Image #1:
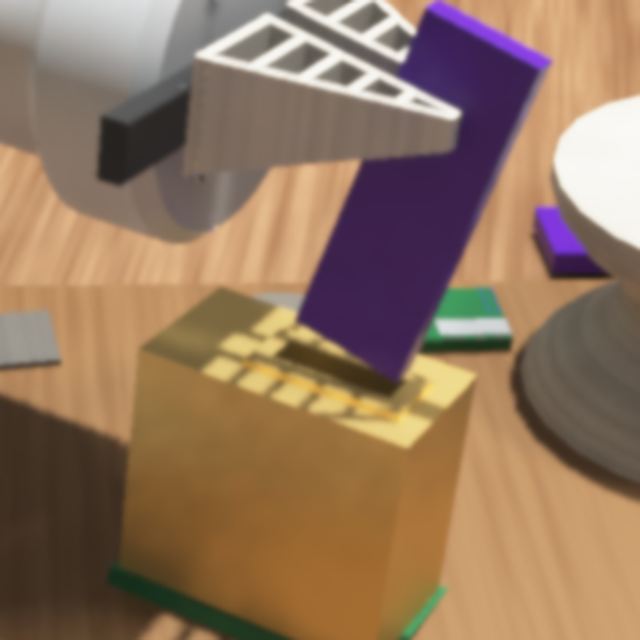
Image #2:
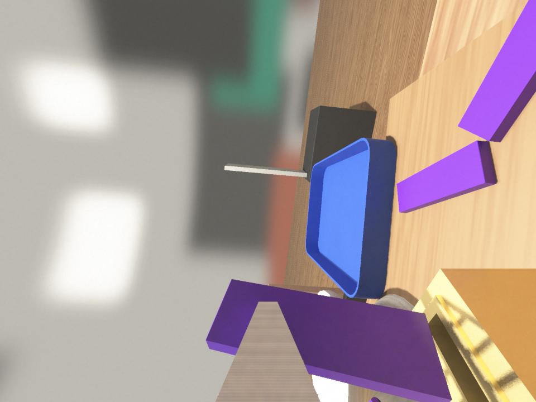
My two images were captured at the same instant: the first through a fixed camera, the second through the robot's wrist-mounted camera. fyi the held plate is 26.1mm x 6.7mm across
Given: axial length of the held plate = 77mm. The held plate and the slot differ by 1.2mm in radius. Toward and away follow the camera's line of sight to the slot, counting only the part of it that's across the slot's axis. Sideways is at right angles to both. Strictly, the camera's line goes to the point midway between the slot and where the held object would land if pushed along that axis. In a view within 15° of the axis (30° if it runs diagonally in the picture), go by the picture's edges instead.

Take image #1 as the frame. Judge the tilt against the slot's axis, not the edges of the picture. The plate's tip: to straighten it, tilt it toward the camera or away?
Toward, by 2°.
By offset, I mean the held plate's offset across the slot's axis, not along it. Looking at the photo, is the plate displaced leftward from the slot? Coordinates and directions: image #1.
No
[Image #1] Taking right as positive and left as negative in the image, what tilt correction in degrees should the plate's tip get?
13°
